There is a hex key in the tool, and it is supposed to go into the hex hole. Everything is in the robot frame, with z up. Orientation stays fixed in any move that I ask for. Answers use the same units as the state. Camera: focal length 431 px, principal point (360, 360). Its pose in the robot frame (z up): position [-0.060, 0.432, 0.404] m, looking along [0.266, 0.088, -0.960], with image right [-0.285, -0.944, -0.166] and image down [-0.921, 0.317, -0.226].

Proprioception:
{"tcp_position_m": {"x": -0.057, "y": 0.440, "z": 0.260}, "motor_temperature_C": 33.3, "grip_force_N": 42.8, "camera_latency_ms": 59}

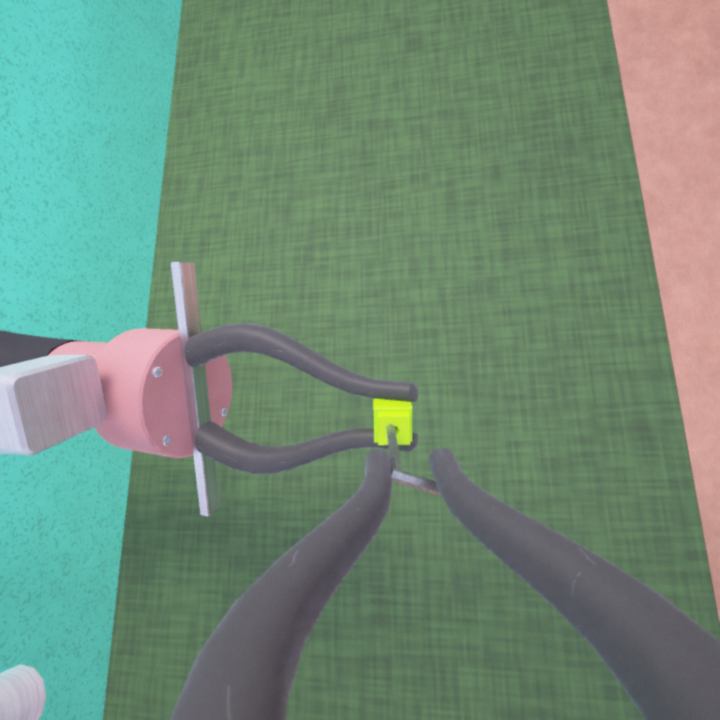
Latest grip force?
42.8 N
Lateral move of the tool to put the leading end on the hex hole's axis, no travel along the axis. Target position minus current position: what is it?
{"x": -0.002, "y": -0.001, "z": -0.001}
